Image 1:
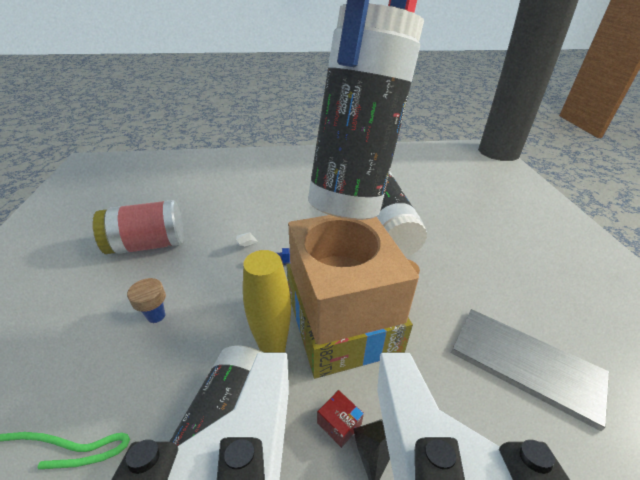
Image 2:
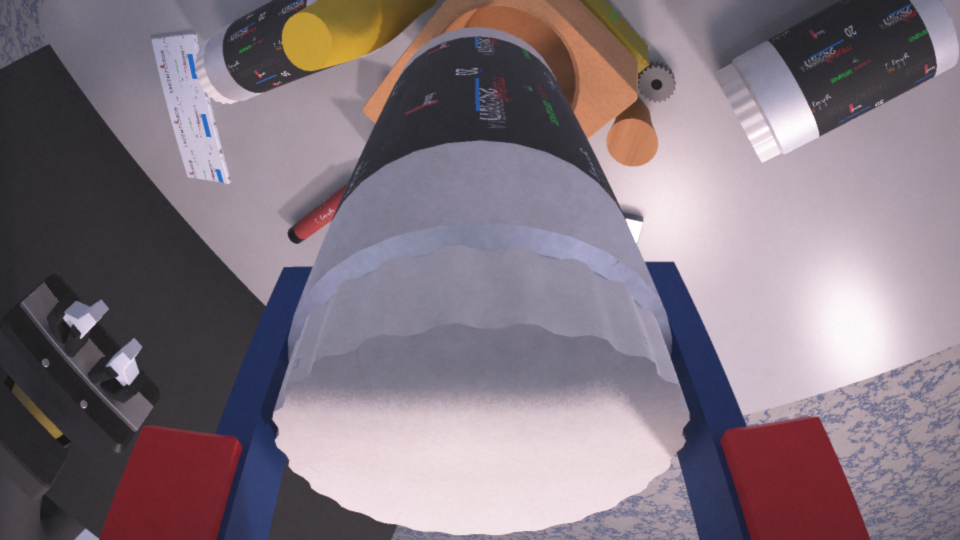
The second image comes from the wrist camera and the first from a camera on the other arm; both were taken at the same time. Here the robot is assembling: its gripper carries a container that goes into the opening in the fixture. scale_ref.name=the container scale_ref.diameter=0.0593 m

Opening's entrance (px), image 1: (341, 240)
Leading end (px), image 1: (343, 207)
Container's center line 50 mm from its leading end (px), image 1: (355, 145)
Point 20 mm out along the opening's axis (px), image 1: (342, 221)
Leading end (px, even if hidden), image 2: (476, 106)
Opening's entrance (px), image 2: (498, 80)
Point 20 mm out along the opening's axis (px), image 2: (484, 95)
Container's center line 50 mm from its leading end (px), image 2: (477, 168)
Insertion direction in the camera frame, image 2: [0.29, -0.62, 0.73]
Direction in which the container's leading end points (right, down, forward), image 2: [-0.01, -0.63, 0.78]
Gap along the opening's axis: 34 mm
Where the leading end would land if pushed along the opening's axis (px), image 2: (500, 79)
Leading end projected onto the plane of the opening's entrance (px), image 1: (341, 239)
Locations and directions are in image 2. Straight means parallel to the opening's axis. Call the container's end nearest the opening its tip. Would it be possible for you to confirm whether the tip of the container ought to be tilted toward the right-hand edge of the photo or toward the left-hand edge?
It ought to be tilted toward the right-hand edge.
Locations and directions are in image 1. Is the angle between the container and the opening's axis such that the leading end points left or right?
Left
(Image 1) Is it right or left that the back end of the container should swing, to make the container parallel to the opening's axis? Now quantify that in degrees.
Left, 7°
